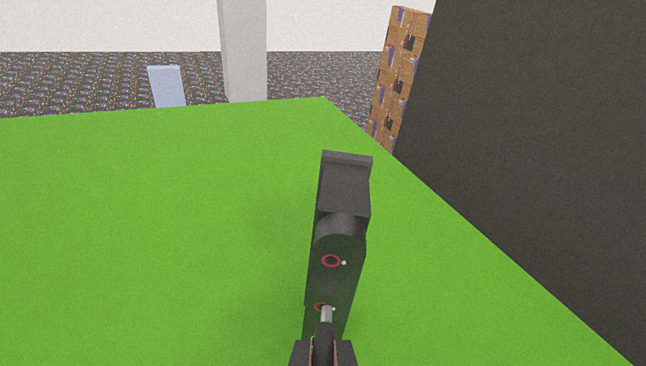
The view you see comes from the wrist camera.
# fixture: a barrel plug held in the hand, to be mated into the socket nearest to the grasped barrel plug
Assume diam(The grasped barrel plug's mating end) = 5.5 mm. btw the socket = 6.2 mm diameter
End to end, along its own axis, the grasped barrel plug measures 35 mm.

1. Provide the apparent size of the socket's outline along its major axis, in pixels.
12 px
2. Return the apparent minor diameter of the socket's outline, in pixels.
6 px
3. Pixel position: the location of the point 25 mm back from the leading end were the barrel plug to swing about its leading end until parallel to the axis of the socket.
(323, 358)
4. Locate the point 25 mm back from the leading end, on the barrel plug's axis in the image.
(323, 357)
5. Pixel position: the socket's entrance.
(322, 307)
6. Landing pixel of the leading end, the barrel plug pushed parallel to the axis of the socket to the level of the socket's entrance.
(327, 302)
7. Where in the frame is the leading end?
(327, 307)
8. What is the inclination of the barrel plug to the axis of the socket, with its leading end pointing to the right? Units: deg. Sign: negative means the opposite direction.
0.2
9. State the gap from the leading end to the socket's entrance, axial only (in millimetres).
2.4 mm
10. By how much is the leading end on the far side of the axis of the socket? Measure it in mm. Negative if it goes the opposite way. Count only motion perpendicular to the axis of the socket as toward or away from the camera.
-4.5
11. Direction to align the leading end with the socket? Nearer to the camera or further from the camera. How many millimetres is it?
Further, 4.5 mm
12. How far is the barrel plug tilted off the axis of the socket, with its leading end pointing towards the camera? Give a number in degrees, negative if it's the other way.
-2.7
